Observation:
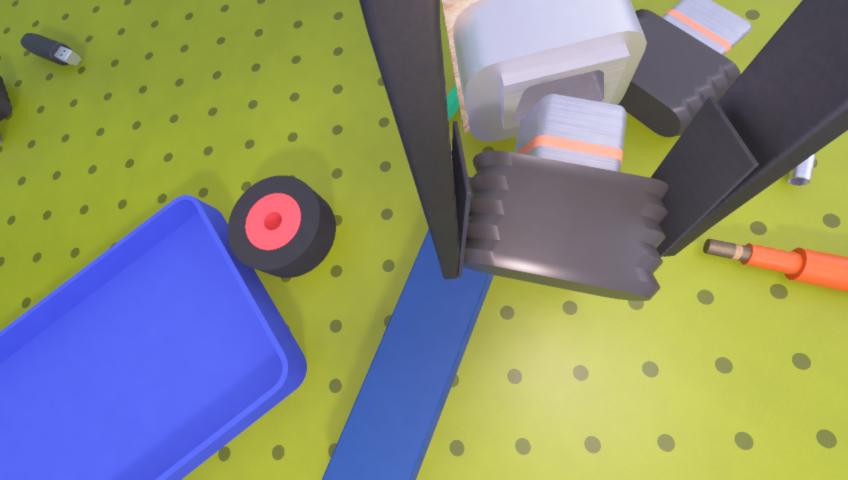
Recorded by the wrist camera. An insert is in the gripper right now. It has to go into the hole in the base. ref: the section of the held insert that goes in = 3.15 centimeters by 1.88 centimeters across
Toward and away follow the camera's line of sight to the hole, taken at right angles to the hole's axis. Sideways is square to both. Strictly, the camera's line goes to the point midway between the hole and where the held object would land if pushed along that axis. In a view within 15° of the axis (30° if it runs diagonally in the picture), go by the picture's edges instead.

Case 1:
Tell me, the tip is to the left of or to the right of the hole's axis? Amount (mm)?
3.0 mm right
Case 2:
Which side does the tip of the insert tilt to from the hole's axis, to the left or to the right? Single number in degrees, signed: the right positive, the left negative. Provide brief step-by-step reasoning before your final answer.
Tip at (575, 114)
50 mm back along its center line: (553, 271)
If it were straight, that would be at (622, 269)
The difference has a component of 66.9 px to the left
At about 3.79 px/mm, that's 66.9 / 3.79 = 17.7 mm
Its tail end leans asin(17.7 / 50) = 21° that way, so its tip points to the right
=> 21
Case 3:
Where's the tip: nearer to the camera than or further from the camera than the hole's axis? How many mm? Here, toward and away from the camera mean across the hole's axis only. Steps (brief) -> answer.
Tip at (575, 114), hole at (560, 96)
Gap along the axis ≈ 12.4 mm
Pushed straight in, it lands at (566, 82)
Its miss has a component of 10.8 px nearer to the camera
Scale that way ≈ 1.7 px/mm
Offset = 10.8 / 1.7 = 6.4 mm
=> 6.4 mm nearer
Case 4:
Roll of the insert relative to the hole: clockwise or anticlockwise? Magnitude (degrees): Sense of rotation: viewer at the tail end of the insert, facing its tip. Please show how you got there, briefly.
Across its tip, its midline runs from (529, 106) to (623, 123)
Matched to the hole, that would run from (528, 111) to (626, 119)
So it's rolled about 10° clockwise
=> 10° clockwise
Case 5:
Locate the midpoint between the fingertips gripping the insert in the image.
(551, 237)
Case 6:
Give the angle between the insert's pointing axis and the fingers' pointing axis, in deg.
108
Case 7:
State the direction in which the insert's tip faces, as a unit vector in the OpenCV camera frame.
[0.20, -0.96, 0.18]
